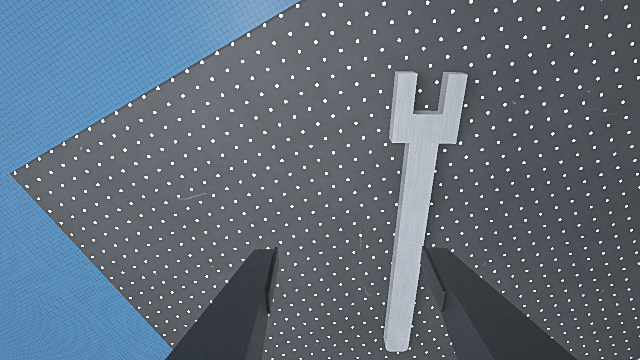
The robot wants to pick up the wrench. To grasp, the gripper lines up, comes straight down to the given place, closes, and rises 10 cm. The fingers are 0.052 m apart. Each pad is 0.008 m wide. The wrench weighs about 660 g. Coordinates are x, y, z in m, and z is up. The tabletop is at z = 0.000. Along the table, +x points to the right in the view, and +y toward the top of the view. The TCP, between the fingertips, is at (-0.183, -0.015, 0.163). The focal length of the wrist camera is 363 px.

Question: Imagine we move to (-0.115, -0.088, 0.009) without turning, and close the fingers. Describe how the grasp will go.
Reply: It's held firmly, and lifts cleanly.

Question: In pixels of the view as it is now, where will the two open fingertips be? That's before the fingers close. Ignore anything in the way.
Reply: (383, 221) and (445, 221)

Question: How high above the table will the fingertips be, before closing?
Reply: 0.009 m

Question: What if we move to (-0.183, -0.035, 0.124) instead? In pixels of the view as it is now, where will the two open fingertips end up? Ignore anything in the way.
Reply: (289, 244) and (395, 243)

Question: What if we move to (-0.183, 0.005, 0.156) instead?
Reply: (278, 198) and (421, 196)

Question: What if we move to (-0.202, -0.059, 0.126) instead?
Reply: (251, 285) and (353, 284)

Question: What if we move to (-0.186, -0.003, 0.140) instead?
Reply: (275, 199) and (401, 198)
